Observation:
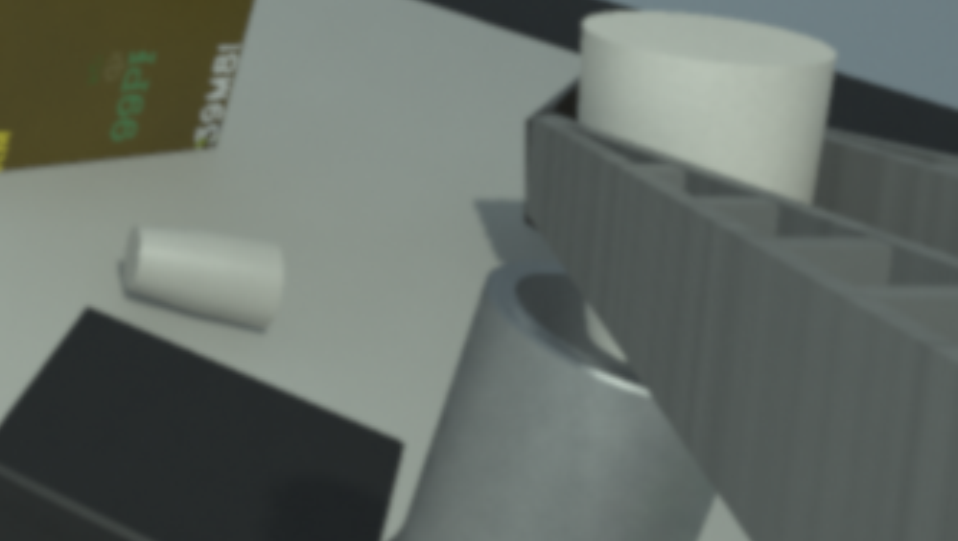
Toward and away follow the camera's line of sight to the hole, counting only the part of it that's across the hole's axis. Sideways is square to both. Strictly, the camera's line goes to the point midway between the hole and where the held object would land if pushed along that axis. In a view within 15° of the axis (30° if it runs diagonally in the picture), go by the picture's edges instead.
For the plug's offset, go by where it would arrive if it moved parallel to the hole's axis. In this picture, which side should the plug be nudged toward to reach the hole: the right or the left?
It should be nudged toward the left.
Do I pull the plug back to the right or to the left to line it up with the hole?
left
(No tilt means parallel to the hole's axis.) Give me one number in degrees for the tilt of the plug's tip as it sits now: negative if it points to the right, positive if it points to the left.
-11.5°
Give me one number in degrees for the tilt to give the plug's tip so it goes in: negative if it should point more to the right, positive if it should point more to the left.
+11.5°
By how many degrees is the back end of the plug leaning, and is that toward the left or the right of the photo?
11.5°, toward the left.
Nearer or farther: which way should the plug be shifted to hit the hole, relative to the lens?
Farther
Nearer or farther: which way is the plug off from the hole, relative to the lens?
Nearer
